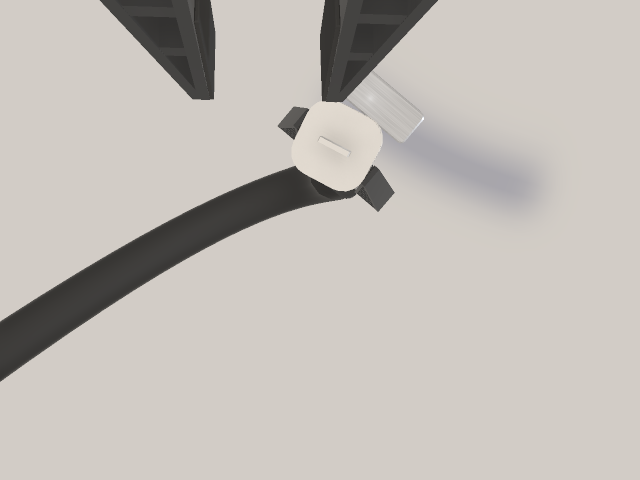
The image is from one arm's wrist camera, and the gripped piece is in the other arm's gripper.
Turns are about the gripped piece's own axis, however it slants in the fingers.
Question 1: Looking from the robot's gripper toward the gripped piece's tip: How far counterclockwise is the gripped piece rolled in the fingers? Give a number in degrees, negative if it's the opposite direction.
-12.5
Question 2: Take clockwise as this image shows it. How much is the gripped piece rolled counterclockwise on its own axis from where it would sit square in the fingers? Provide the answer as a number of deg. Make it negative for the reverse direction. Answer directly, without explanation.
12.5
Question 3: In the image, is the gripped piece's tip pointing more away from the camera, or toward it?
Toward
